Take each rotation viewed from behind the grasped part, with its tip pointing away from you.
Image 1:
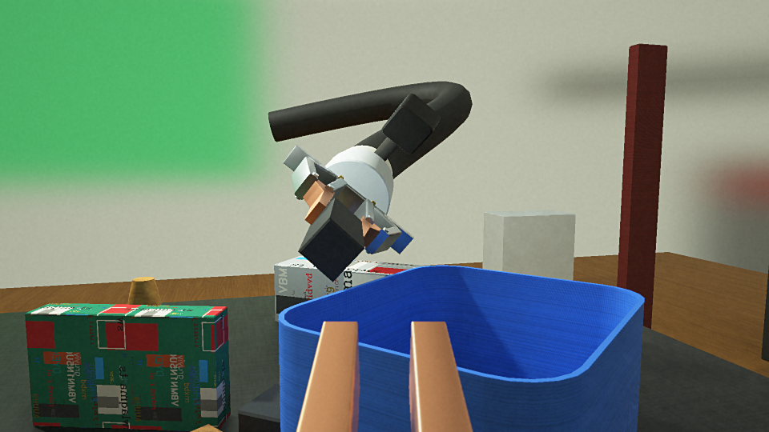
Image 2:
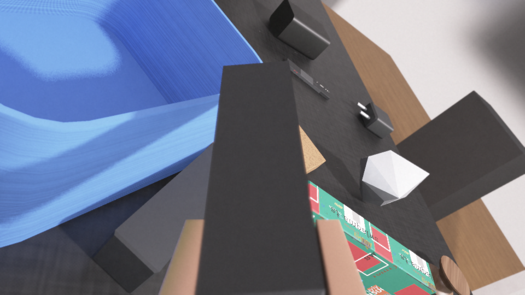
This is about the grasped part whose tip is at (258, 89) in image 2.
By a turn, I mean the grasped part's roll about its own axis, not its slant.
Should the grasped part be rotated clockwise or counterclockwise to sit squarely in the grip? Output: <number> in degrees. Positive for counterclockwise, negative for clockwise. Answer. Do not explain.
-4.2
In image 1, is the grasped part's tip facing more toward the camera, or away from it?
Toward
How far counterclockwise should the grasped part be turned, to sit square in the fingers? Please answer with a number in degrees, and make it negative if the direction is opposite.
-4.2
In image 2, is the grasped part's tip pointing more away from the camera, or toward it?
Away
